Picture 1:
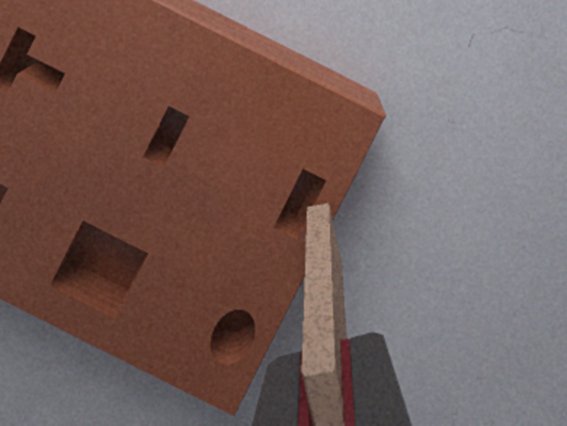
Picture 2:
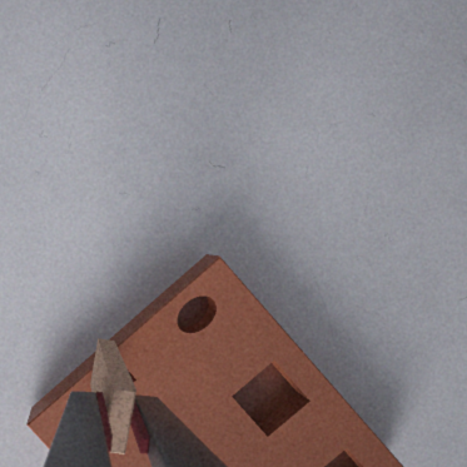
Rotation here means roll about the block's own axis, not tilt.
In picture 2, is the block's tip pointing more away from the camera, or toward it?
away

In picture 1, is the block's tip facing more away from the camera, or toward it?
away

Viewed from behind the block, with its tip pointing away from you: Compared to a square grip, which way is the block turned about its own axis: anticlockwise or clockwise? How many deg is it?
5° clockwise

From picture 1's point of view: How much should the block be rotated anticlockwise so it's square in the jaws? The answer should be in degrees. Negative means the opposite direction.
5

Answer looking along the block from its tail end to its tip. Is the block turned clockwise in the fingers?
yes
